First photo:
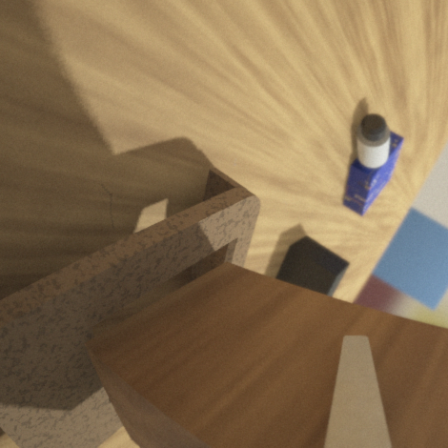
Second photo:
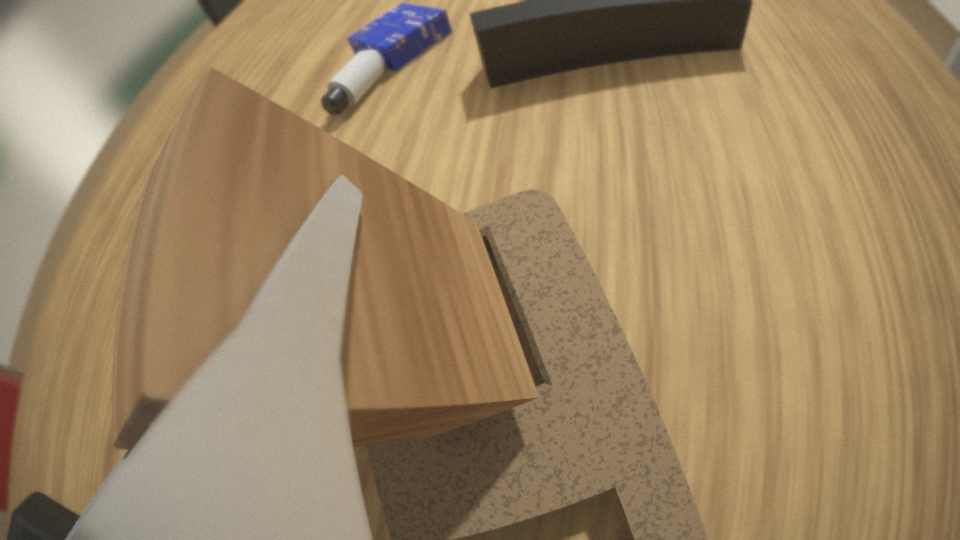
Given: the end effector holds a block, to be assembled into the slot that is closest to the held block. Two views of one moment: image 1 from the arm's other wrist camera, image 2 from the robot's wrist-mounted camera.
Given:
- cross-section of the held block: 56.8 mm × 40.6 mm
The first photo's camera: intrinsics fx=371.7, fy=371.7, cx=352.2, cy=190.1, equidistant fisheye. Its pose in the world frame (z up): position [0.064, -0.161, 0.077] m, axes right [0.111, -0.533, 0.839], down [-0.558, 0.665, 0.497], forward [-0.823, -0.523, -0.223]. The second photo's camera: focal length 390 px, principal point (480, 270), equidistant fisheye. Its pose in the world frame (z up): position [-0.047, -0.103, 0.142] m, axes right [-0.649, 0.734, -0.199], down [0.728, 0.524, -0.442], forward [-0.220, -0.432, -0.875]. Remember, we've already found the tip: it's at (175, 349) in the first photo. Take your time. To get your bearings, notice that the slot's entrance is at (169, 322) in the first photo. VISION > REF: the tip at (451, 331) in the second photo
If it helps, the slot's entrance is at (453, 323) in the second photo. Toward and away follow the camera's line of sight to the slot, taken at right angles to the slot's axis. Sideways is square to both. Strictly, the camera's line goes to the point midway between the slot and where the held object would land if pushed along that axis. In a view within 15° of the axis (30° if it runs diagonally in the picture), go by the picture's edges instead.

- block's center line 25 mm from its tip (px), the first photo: (232, 383)
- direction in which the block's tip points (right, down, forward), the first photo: [-0.90, -0.15, 0.41]
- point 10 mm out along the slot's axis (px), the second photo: (445, 312)
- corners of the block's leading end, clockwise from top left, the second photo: (389, 282), (476, 225), (537, 395), (427, 436)
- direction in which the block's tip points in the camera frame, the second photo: [0.53, 0.24, 0.81]
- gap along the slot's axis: 9.0 mm
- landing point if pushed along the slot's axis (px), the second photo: (458, 339)
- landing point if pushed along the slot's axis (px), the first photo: (156, 332)
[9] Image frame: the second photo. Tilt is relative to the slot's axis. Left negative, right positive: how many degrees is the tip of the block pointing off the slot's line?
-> 20.8°
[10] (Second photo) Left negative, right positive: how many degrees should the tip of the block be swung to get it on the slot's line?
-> -20.8°
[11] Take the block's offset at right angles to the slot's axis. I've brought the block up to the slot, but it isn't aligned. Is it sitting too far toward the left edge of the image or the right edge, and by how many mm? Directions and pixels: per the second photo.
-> The right edge, 2.0 mm
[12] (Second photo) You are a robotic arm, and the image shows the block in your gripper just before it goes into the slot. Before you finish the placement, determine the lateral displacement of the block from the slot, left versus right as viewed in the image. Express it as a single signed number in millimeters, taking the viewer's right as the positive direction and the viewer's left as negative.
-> +2.0 mm
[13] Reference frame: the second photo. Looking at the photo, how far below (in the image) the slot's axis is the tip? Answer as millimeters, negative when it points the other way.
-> 5.9
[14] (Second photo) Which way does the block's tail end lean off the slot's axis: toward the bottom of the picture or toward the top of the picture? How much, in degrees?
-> 8.7° down
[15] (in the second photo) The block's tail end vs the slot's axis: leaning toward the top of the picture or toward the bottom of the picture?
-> down
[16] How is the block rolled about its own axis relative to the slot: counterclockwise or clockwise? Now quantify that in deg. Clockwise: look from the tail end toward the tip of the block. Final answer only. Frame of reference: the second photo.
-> 1.6° clockwise
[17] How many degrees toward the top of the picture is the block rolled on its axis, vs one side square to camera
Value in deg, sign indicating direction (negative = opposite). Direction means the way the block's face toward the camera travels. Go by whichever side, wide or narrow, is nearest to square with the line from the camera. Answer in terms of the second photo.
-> 32.6
